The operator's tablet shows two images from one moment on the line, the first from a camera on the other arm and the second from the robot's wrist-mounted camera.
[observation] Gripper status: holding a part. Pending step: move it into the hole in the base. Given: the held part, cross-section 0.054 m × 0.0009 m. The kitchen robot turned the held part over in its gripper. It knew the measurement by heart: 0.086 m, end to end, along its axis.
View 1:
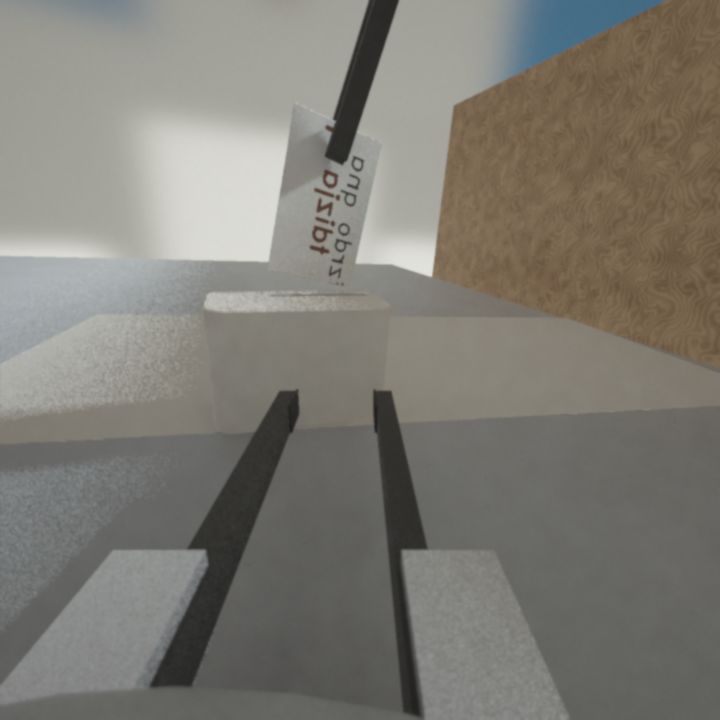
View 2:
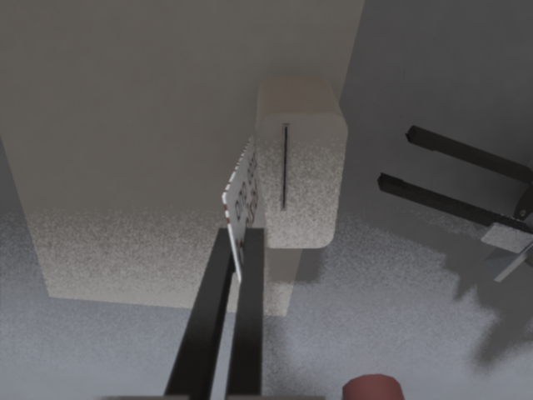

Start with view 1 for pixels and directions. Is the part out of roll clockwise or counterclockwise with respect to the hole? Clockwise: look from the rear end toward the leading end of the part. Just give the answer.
counterclockwise

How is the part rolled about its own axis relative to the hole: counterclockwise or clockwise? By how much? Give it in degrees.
counterclockwise, 8°
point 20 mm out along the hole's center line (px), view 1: (321, 257)
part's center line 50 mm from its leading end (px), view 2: (248, 220)

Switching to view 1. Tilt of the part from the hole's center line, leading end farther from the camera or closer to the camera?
closer

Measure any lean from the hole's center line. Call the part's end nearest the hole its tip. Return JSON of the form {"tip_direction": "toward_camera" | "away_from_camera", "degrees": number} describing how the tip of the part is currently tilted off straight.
{"tip_direction": "toward_camera", "degrees": 7}
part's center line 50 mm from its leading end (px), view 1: (327, 192)
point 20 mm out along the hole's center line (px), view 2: (286, 189)
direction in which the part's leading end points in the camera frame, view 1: [-0.22, 0.95, 0.23]
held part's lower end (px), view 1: (311, 279)
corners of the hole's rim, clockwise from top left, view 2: (285, 128), (287, 128), (284, 207), (282, 207)
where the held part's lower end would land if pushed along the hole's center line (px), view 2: (259, 175)
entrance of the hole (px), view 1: (321, 293)
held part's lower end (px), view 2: (259, 180)
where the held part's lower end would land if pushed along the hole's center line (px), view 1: (311, 288)

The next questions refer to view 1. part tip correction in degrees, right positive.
11

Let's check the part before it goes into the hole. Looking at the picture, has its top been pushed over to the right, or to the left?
Right

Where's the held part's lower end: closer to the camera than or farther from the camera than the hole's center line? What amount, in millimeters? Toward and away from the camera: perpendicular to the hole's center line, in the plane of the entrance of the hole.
farther, 14 mm

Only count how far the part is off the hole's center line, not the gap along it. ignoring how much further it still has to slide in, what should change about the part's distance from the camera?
make it closer
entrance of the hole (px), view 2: (284, 170)

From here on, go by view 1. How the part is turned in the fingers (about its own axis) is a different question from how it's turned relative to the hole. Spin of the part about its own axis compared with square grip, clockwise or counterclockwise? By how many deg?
counterclockwise, 8°

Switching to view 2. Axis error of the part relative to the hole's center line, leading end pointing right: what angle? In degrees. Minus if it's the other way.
+4

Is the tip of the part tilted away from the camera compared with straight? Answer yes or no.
yes

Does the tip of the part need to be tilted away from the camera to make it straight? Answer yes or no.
no
